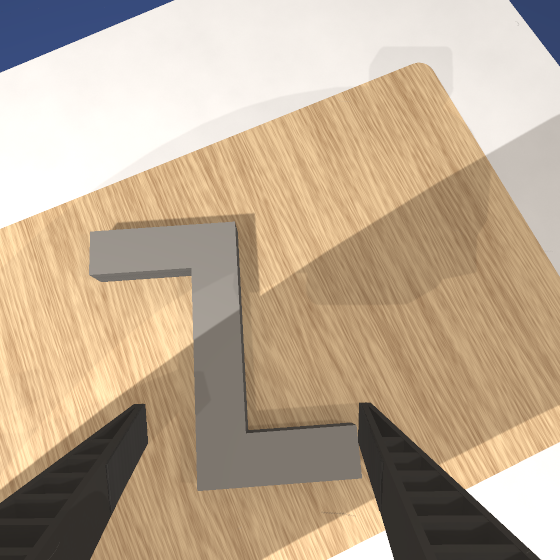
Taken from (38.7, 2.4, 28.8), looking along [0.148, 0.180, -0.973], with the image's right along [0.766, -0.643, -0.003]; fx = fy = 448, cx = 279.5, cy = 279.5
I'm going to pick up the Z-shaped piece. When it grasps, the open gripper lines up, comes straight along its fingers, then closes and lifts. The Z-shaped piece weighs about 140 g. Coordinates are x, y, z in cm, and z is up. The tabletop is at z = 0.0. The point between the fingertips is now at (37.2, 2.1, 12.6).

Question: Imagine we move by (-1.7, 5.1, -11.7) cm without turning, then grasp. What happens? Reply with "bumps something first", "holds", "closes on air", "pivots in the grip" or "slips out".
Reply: holds

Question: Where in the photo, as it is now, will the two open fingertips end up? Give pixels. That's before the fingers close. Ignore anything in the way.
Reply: (131, 360) and (250, 359)

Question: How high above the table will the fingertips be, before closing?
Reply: 0.9 cm
